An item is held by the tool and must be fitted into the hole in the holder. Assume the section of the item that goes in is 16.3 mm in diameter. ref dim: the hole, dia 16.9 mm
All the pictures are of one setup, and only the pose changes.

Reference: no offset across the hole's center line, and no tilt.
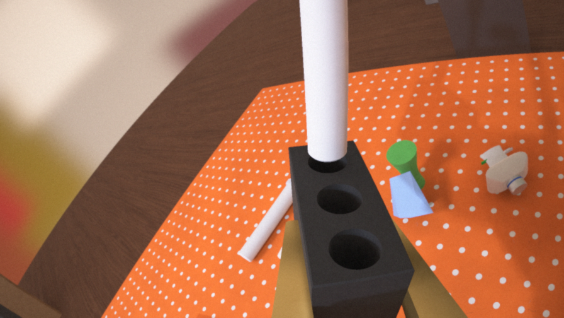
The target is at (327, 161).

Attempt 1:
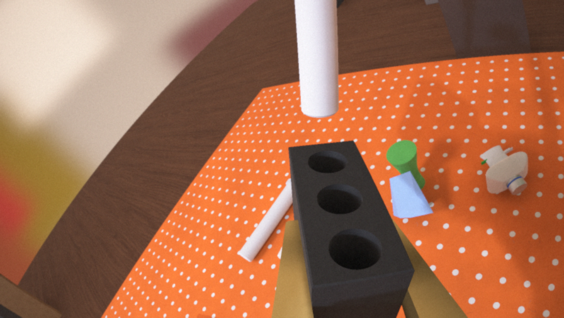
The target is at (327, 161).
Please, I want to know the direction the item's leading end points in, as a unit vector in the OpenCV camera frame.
[0.08, 0.86, 0.50]

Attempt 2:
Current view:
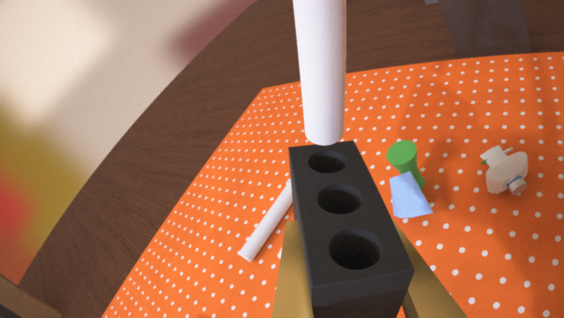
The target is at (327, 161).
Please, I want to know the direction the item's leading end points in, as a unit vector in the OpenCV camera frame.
[0.11, 0.64, 0.76]

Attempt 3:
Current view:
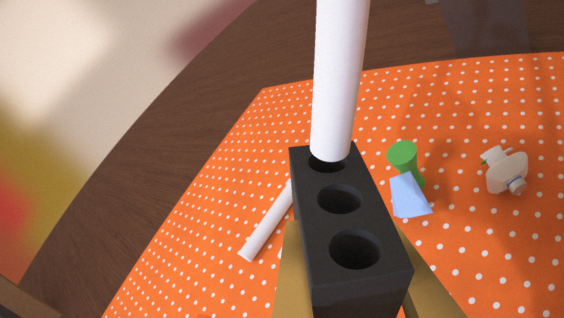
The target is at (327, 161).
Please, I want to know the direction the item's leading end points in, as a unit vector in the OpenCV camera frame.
[0.01, 0.73, 0.68]
